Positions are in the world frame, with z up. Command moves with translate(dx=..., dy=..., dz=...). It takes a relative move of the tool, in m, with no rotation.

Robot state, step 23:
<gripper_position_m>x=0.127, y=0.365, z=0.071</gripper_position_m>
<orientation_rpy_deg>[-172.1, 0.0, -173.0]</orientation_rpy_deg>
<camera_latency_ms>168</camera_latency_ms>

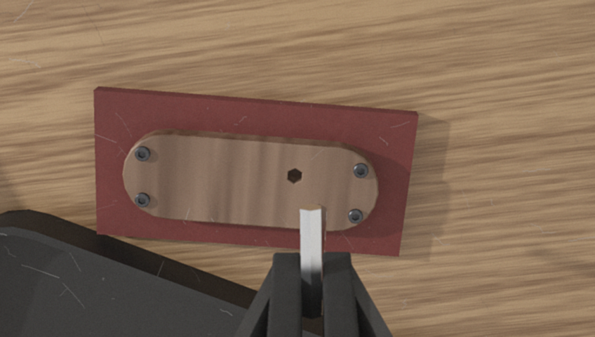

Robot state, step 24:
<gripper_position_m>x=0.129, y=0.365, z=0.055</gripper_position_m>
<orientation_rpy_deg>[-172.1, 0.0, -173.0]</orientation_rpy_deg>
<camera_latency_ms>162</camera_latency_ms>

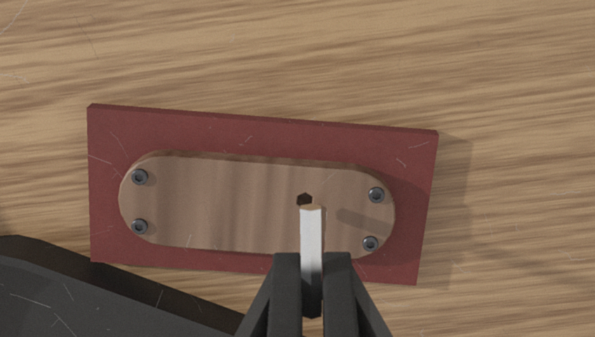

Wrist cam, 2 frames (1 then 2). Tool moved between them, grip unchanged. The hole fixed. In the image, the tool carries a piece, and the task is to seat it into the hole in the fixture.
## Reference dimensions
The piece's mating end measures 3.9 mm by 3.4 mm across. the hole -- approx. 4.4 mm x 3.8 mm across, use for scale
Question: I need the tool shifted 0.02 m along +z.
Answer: translate(dx=0.000, dy=0.000, dz=0.020)
